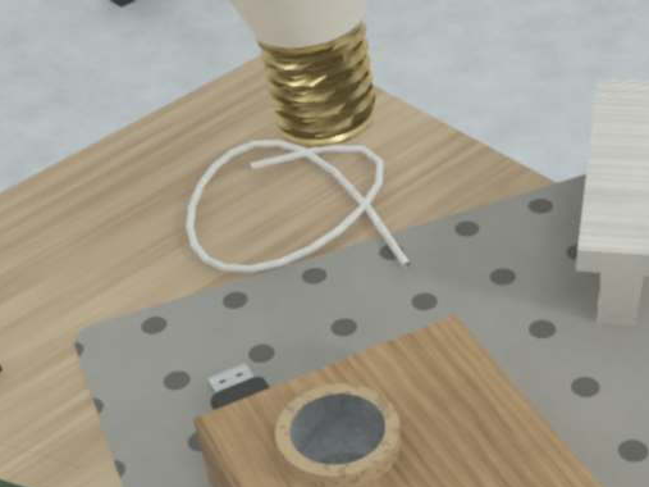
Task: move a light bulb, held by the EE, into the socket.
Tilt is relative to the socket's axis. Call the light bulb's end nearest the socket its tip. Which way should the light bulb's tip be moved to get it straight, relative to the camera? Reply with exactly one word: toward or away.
away
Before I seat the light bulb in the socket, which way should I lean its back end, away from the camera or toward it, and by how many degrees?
Toward the camera, by 3 degrees.
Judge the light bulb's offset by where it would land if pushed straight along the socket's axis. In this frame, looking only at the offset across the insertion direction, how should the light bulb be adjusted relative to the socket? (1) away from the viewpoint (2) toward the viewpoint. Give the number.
2
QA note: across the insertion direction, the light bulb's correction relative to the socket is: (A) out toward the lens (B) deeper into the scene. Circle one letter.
A
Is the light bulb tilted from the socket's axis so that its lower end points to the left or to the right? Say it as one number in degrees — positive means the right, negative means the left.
+4
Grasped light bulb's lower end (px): [327, 120]
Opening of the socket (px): [337, 428]
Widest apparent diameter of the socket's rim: 96 px
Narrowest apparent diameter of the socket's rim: 70 px
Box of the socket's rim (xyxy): [289, 393, 385, 464]
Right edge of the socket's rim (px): [385, 423]
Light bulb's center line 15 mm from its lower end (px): [316, 64]
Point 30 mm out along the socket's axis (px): [328, 350]
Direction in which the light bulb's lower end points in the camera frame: [0.16, 0.66, 0.73]
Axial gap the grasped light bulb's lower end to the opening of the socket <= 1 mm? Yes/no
No
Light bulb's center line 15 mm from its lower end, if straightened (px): [321, 64]
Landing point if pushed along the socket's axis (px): [350, 351]
